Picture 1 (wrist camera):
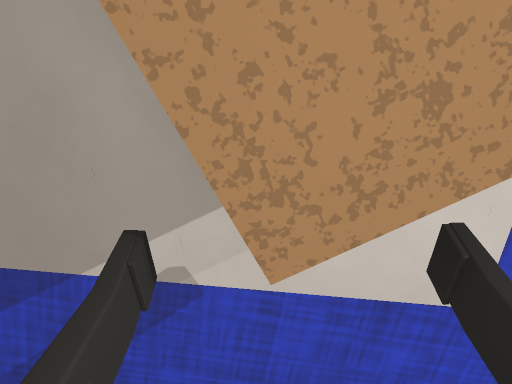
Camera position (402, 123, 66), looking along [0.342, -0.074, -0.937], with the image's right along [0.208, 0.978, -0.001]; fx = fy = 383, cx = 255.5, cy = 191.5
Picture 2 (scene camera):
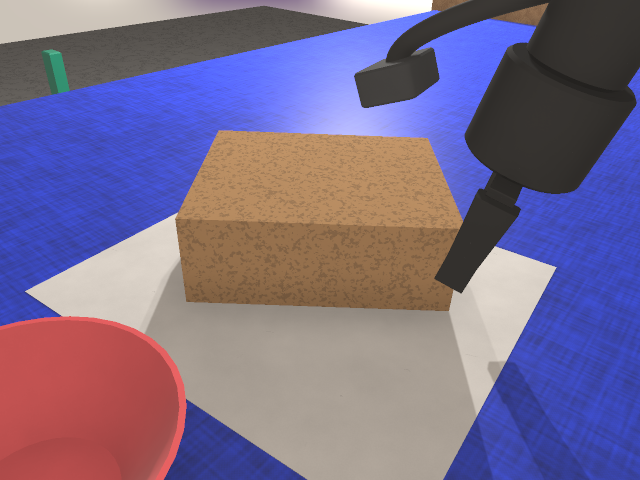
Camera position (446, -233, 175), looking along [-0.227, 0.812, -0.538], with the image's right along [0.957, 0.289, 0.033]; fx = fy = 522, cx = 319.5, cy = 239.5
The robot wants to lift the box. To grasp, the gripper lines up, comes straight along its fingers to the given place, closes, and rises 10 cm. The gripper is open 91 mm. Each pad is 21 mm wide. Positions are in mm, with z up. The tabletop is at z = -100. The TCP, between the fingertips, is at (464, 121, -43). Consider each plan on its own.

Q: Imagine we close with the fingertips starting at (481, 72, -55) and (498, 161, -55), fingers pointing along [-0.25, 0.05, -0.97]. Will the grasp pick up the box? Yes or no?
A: No

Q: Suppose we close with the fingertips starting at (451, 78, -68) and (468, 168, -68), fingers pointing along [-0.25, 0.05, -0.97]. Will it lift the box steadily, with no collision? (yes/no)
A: no
